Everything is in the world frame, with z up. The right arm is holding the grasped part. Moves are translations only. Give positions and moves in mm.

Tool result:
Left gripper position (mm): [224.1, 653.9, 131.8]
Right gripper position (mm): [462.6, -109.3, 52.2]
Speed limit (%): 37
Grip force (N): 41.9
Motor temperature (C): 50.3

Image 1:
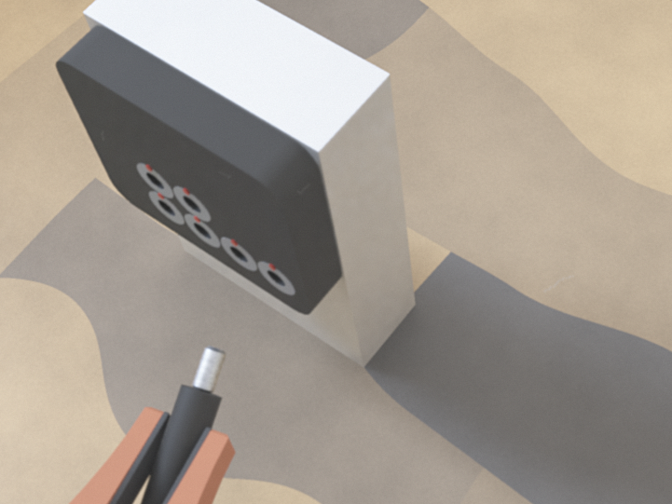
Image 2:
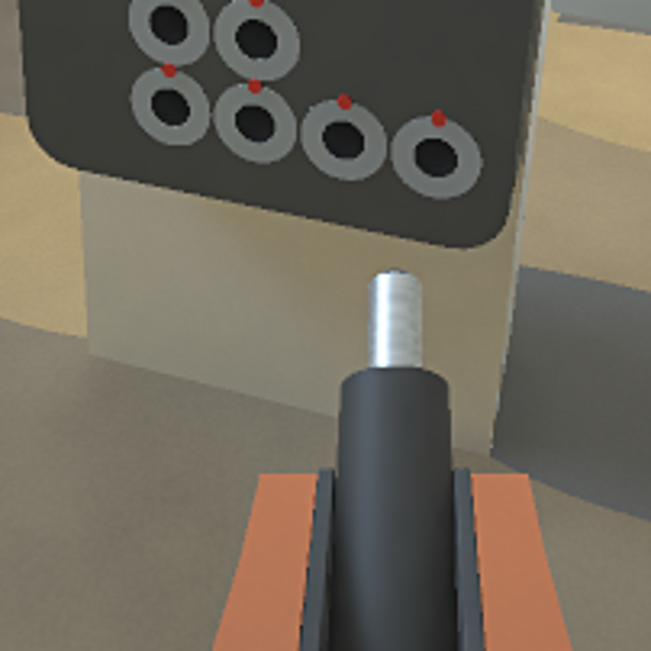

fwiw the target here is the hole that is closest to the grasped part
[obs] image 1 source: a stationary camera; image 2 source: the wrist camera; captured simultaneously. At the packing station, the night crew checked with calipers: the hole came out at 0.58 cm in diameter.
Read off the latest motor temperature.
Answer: 50.3 C
